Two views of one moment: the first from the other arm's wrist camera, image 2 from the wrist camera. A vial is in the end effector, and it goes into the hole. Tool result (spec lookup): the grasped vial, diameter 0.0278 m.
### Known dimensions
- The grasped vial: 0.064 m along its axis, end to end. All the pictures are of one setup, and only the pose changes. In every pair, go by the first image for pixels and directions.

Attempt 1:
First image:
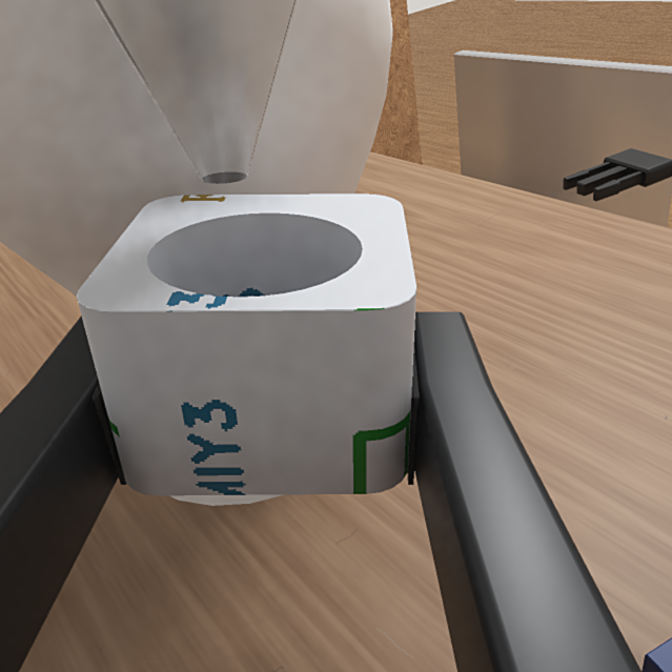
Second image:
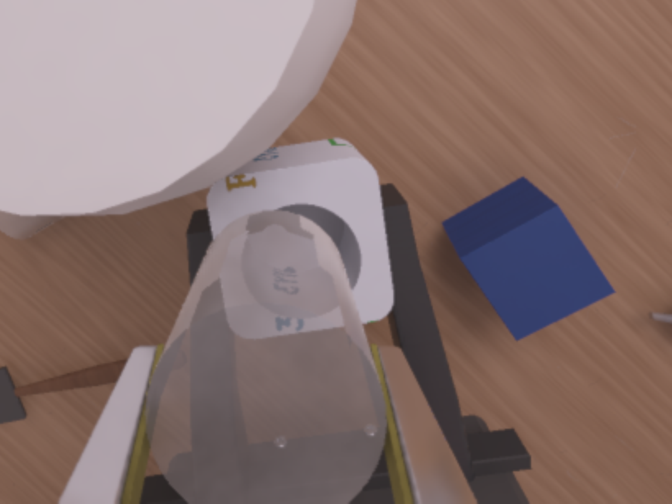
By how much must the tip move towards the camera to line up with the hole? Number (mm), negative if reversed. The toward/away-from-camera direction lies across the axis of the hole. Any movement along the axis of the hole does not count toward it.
11
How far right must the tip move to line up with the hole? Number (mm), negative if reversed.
4
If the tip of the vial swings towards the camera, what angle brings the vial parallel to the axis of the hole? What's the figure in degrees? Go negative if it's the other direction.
-3
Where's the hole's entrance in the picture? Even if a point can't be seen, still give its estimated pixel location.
[256, 249]

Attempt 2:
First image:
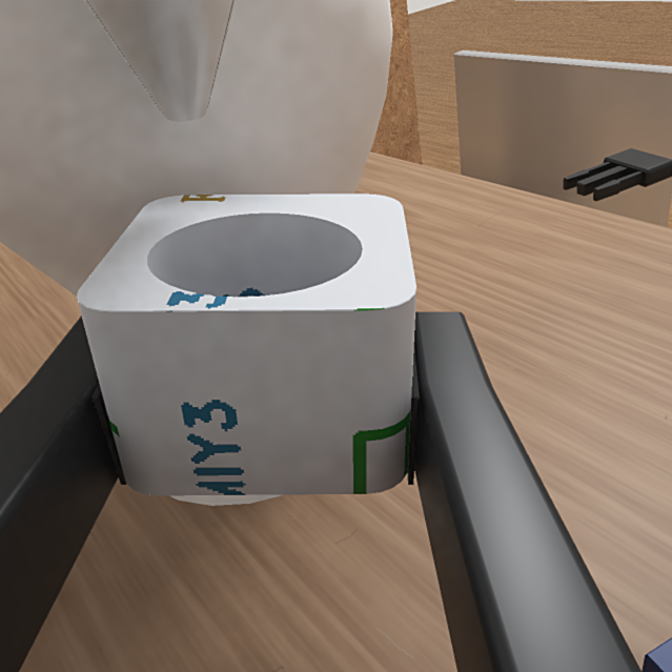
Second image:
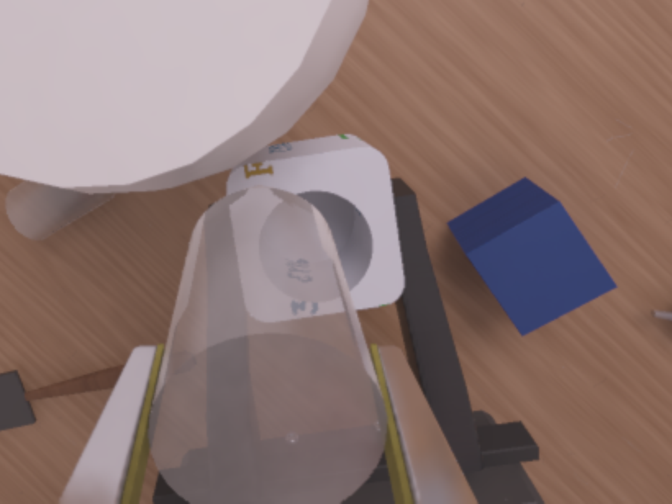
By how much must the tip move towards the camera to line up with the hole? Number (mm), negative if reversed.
21
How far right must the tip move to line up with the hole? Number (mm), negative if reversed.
8
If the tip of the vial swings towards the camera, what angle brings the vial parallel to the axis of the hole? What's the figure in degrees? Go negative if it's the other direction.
11
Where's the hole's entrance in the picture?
[256, 249]

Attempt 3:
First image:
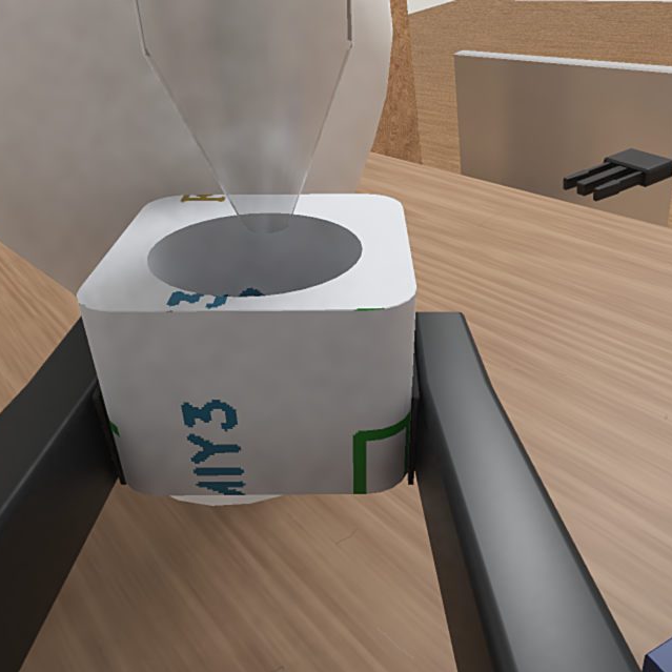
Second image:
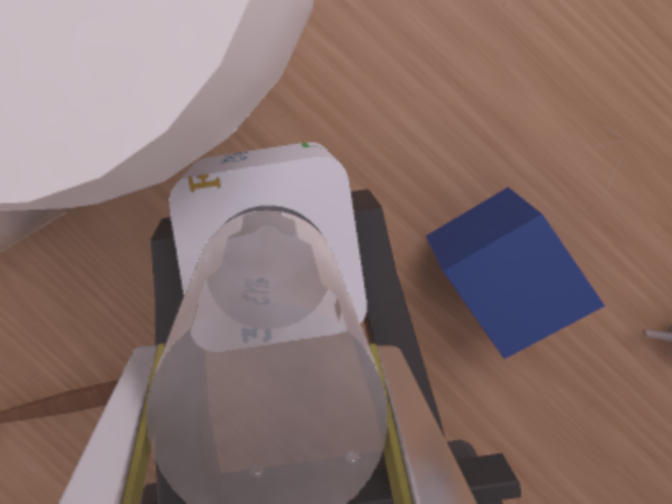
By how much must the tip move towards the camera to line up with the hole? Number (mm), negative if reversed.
7
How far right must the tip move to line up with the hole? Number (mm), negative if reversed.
-2
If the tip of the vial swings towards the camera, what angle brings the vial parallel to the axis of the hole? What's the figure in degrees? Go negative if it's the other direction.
1
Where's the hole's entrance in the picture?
[256, 249]
